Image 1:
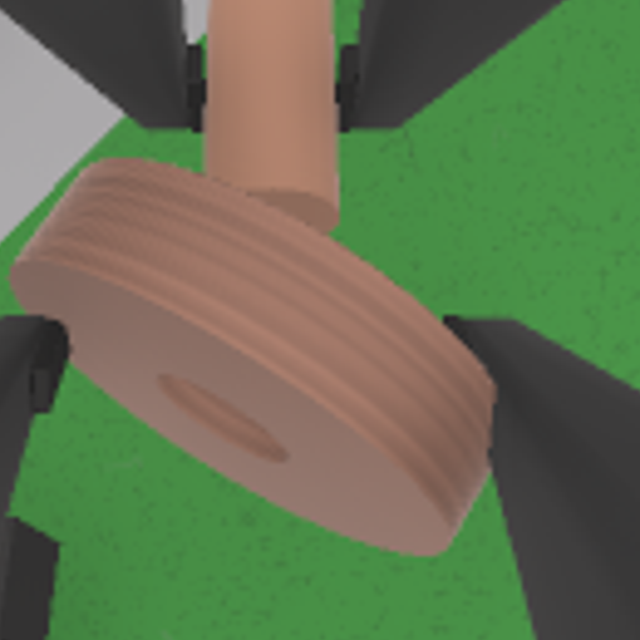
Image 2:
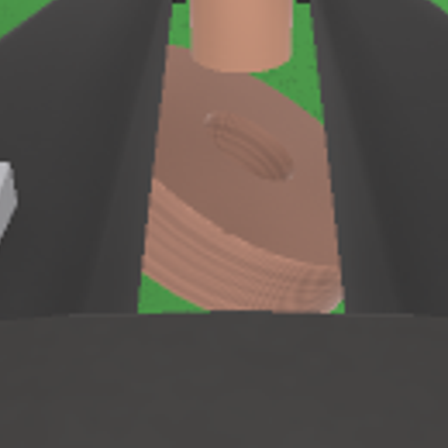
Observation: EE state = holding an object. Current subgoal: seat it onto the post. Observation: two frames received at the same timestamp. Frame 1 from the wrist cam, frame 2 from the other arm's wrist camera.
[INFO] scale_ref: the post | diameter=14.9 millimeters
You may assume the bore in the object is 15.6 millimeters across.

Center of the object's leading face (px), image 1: (286, 319)
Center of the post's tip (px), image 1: (271, 218)
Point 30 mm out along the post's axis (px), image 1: (271, 491)
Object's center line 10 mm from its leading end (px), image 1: (233, 401)
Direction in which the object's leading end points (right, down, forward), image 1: [0.52, -0.75, 0.40]
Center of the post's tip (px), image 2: (241, 52)
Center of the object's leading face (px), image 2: (250, 145)
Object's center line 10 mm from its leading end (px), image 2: (216, 192)
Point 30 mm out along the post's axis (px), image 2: (241, 218)
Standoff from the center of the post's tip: 13.4 mm
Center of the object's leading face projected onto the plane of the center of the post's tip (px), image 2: (250, 65)
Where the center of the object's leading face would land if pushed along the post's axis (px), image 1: (285, 200)
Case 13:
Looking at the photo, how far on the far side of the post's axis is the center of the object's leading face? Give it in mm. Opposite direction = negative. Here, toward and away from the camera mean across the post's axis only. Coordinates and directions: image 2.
-4.7
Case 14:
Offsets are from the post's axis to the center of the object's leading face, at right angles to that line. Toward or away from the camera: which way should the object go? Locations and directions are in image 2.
Away from the camera
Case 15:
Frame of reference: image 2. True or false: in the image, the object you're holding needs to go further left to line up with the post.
True
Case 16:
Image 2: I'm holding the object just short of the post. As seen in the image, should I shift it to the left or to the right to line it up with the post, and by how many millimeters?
To the left, 1.4 mm
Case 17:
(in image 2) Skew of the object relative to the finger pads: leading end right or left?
Right
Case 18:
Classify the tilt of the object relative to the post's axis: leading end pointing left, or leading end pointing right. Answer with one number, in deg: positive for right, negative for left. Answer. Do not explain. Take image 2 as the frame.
+31
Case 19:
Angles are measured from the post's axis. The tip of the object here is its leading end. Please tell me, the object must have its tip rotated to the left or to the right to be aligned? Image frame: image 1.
To the left.
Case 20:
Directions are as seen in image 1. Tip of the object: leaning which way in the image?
Right
